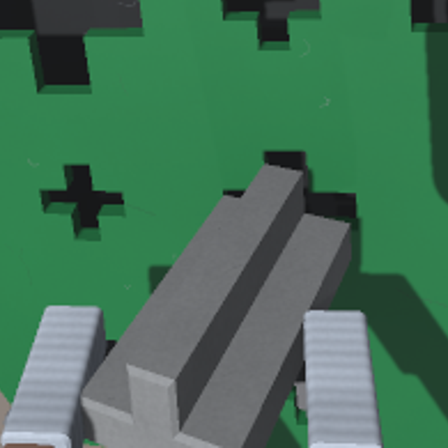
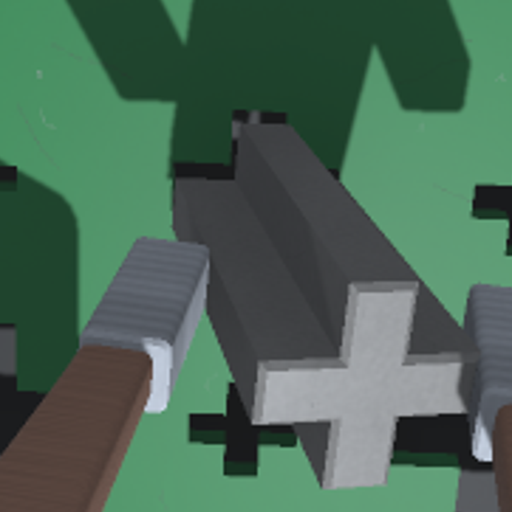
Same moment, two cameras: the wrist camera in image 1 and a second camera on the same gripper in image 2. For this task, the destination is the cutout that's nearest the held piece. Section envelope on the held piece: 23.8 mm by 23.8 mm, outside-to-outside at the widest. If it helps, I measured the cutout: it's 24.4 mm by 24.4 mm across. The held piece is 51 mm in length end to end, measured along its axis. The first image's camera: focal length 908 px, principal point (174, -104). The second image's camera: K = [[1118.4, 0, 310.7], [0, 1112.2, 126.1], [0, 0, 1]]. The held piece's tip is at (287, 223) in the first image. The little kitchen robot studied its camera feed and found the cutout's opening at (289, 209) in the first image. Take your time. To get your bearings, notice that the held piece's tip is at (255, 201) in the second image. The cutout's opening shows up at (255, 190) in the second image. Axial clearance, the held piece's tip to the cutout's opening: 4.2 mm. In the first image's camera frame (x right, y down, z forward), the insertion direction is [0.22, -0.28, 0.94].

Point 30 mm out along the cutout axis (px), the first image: (269, 326)
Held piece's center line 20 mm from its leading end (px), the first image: (244, 296)
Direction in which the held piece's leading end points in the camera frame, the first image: [0.45, -0.28, 0.85]
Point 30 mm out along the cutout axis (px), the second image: (253, 280)
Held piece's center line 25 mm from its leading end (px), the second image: (302, 278)
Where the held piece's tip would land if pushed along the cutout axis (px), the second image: (255, 190)
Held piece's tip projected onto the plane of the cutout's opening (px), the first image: (289, 209)
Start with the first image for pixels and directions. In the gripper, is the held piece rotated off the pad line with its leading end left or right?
Right
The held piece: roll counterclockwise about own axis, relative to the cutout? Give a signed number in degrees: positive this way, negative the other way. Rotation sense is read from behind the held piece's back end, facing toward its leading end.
-3
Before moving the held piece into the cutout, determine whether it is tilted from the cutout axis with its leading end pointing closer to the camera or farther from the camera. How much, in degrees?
3° closer
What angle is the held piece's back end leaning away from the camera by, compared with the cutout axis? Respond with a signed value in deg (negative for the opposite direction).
3
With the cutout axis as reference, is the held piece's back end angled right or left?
Left
